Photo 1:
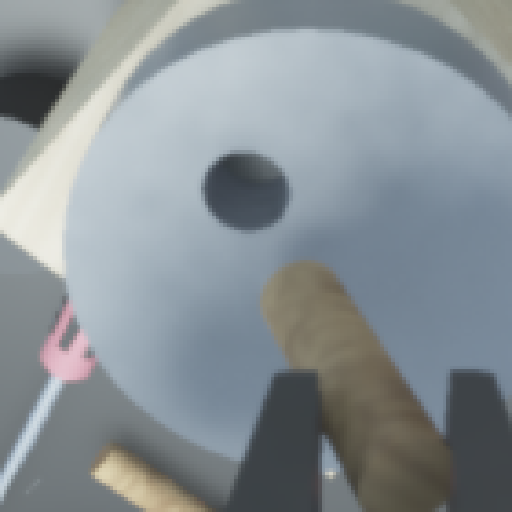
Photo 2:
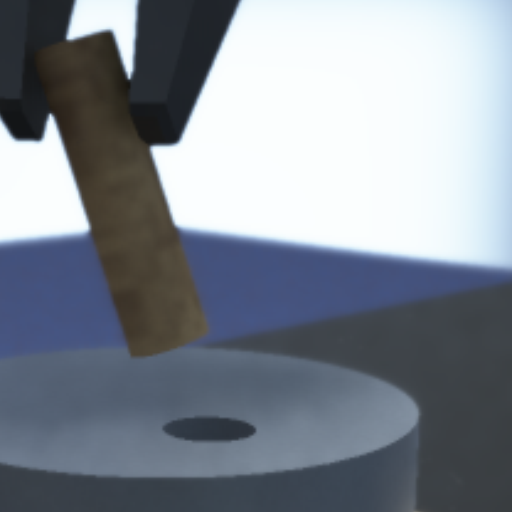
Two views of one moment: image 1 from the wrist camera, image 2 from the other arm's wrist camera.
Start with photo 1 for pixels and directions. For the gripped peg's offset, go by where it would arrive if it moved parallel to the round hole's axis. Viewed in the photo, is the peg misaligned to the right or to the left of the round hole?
Right
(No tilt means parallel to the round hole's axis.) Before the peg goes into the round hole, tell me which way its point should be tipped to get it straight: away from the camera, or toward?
Toward
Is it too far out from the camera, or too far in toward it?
Too far out from the camera, 8.8 mm.
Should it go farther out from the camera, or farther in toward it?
Farther in toward the camera, 8.8 mm.
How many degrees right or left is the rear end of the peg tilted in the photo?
18° right.
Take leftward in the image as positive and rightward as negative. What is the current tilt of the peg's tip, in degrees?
18°
